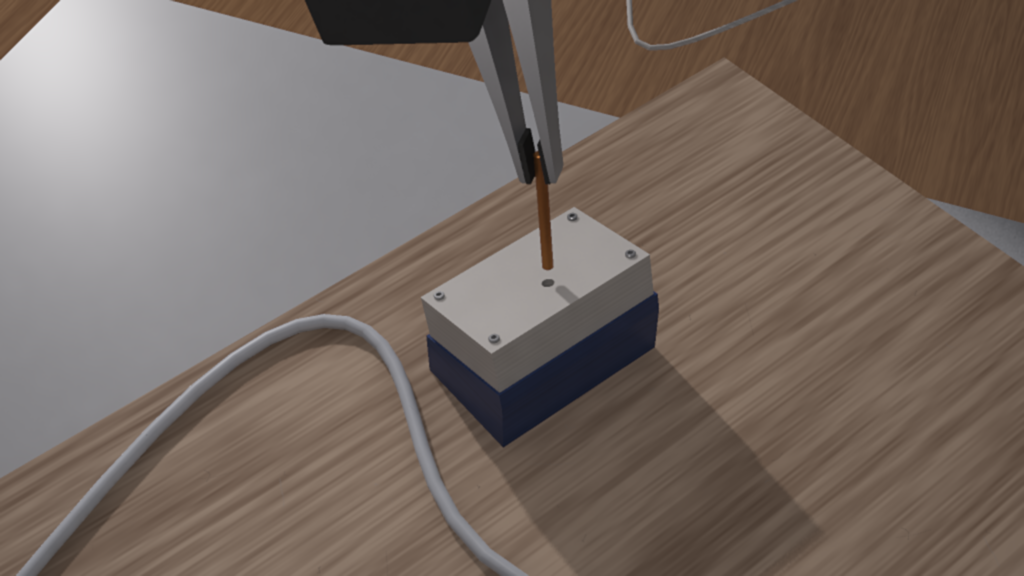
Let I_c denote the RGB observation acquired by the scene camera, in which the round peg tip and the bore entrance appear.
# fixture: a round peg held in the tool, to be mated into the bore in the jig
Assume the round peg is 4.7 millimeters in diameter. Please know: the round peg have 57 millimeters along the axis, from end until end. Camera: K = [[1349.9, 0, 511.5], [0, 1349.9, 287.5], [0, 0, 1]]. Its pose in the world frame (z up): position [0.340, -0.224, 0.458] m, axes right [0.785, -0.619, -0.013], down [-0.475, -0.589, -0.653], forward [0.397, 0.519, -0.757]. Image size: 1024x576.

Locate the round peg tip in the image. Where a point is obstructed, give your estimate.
(547, 267)

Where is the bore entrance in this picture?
(548, 282)

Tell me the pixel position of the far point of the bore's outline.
(547, 278)

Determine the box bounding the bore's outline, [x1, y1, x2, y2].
[541, 278, 554, 287]

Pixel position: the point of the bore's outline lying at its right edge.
(554, 281)

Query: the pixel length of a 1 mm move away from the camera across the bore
1.6

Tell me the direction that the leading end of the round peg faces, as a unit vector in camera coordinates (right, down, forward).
[0.07, 0.74, 0.67]

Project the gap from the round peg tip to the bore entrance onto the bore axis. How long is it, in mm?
5.9 mm

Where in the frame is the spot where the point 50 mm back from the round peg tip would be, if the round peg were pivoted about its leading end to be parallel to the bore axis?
(531, 164)

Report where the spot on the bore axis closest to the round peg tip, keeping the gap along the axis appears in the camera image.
(546, 271)

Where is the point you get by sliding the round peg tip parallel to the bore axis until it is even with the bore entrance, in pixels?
(549, 278)

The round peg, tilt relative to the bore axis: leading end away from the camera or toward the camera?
Away

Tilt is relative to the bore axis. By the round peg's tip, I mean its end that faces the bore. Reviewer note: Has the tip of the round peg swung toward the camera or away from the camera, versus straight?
The tip has swung 3° away from the camera.

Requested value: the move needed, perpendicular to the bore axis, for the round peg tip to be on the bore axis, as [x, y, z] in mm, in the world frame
[-2.1, -1.5, 0.3]

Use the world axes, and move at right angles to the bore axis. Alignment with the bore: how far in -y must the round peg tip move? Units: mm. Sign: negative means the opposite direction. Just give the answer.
1.5

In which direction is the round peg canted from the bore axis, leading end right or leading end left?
Left

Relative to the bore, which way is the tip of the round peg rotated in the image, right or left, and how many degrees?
Left, 4 degrees

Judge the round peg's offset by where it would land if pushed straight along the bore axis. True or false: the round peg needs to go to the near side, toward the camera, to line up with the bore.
True

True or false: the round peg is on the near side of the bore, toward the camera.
False
